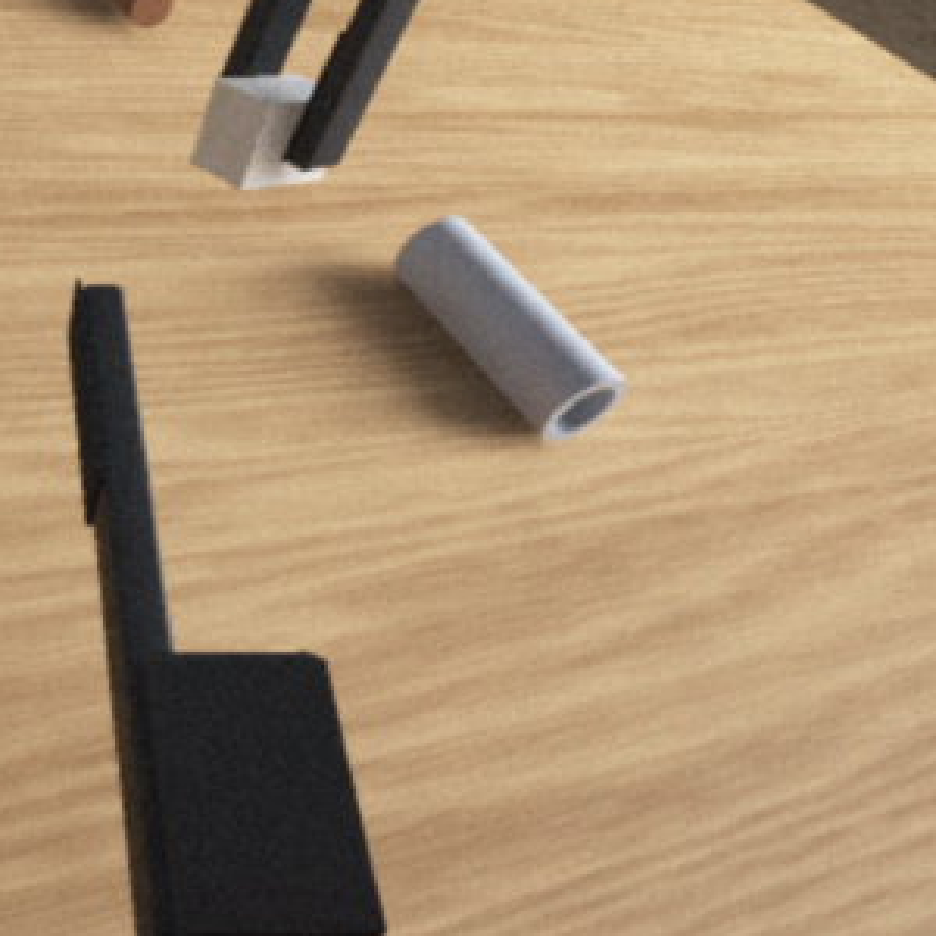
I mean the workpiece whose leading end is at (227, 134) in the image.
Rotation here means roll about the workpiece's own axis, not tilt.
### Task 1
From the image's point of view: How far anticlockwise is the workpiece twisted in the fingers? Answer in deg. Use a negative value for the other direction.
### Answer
+6
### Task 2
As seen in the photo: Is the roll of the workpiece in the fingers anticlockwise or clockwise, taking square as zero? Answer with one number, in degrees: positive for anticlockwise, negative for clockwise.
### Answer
+6
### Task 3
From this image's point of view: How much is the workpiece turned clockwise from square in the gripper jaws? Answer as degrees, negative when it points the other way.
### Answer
-6
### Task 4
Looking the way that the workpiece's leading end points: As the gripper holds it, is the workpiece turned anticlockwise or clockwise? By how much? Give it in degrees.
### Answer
6 deg clockwise
